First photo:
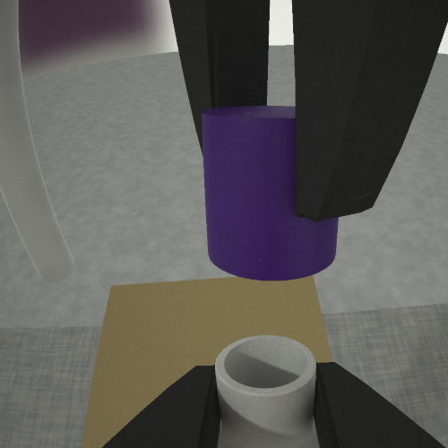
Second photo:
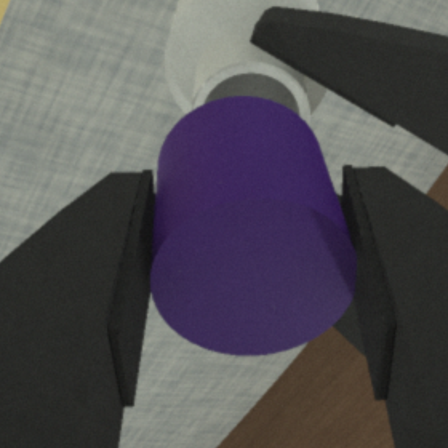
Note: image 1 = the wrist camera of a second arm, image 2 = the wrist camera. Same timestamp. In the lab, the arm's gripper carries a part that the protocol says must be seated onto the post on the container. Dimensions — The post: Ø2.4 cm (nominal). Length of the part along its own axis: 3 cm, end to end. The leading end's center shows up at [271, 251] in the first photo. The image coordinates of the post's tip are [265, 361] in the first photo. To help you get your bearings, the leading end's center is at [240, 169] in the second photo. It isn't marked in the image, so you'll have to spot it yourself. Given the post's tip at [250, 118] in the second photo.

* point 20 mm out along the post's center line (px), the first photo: [263, 285]
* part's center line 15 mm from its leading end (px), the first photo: [272, 182]
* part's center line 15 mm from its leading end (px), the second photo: [247, 221]
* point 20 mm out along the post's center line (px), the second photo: [252, 168]
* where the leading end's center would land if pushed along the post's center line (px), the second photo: [240, 102]
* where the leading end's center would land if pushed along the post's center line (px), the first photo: [273, 352]
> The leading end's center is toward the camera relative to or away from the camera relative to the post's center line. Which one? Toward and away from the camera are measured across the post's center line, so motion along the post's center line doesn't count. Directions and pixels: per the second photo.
toward
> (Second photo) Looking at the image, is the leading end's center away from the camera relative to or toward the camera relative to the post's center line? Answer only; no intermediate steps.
toward
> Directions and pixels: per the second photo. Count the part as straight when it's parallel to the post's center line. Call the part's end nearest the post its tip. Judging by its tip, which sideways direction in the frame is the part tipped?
Left
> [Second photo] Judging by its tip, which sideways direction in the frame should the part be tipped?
Right
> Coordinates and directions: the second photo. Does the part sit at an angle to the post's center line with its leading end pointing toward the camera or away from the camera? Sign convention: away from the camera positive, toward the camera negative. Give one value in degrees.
-0.8
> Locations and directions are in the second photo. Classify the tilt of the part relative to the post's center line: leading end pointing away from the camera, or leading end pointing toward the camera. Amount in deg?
0.8° toward
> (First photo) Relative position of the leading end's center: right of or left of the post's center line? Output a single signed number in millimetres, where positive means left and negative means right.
-2
